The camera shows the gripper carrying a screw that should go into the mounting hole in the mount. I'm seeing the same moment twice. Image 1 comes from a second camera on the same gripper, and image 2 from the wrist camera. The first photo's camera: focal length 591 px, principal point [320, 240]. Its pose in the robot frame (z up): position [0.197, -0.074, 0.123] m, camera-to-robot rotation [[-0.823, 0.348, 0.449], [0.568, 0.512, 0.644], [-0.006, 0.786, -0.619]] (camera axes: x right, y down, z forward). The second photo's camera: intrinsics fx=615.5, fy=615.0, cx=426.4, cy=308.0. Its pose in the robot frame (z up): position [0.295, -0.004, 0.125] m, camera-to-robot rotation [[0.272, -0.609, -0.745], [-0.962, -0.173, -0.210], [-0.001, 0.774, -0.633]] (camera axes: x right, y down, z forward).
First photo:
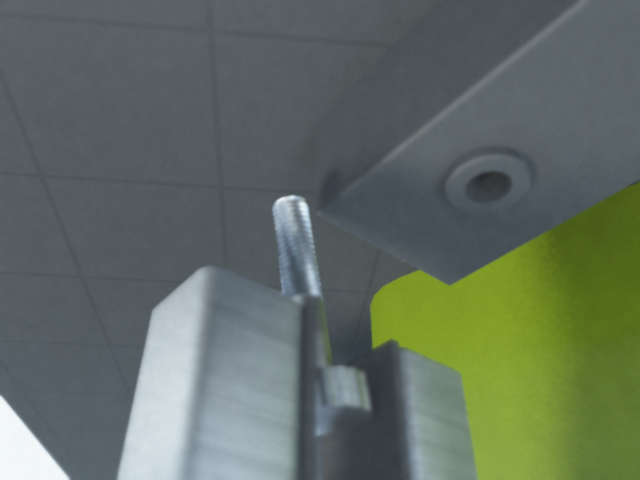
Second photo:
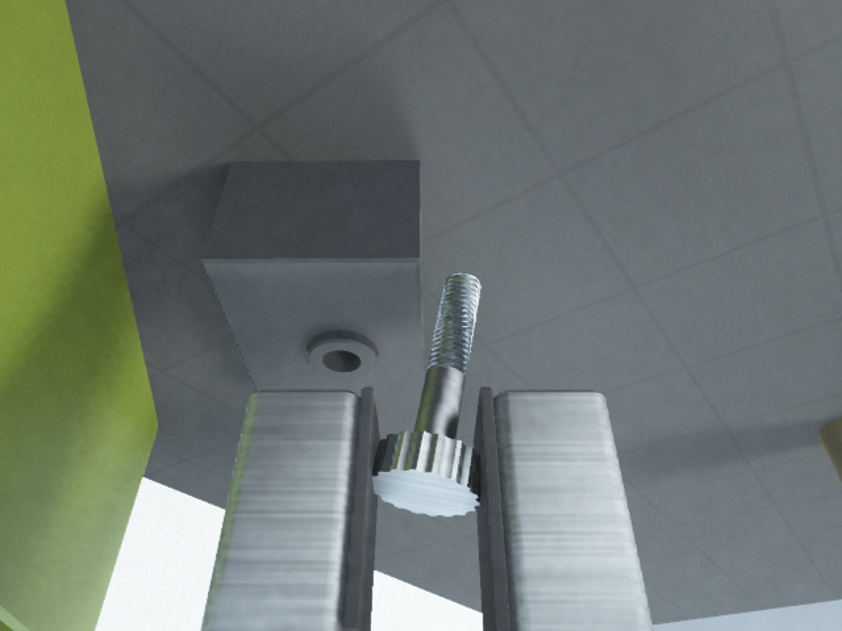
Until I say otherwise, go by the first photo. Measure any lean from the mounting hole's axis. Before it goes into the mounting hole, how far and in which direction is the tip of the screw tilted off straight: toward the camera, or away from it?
7° toward the camera
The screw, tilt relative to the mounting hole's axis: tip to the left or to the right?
Left
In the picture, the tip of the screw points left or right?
left
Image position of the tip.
[290, 205]
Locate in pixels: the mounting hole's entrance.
[488, 187]
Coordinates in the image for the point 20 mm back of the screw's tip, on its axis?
[308, 338]
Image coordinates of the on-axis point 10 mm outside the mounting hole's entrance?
[502, 245]
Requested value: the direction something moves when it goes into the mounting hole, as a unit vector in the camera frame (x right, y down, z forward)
[0.01, -0.79, 0.62]
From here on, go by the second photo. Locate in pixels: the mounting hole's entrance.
[341, 361]
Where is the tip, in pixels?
[463, 283]
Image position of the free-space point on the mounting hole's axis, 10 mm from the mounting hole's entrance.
[335, 416]
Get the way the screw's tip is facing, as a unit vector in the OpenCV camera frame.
[0.18, -0.77, 0.61]
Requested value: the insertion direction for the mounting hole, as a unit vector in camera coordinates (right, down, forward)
[0.00, -0.77, 0.63]
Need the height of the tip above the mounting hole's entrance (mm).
0.5
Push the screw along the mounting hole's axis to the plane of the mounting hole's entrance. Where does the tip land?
[463, 280]
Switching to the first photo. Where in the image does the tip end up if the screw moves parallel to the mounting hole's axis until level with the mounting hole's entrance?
[290, 202]
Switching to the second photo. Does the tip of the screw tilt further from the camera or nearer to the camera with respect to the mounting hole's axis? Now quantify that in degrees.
1° nearer
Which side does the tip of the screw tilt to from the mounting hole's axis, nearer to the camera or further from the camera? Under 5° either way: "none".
none
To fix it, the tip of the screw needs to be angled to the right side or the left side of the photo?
It needs to be angled to the left side.
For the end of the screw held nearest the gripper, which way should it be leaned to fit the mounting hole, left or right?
right
